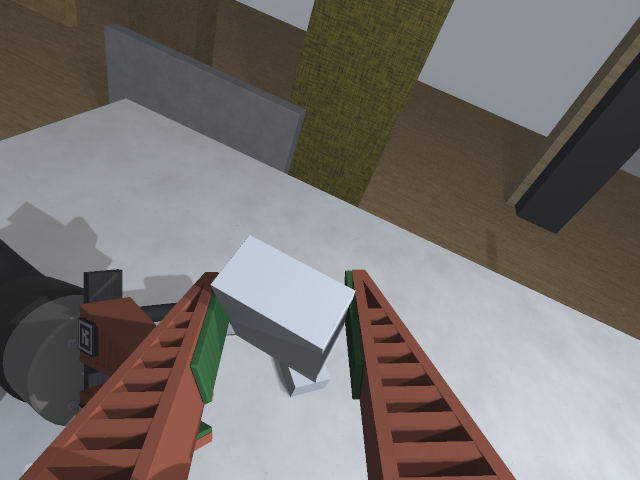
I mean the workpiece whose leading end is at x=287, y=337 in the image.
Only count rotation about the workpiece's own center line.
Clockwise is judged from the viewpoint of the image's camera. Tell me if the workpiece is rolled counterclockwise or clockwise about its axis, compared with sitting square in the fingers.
Clockwise

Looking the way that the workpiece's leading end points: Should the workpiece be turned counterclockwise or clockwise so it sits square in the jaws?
Counterclockwise

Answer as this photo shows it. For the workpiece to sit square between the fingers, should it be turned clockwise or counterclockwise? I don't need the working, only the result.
Counterclockwise

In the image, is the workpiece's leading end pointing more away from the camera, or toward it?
Away

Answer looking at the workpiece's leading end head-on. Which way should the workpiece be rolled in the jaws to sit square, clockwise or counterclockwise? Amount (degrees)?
Clockwise, 30 degrees
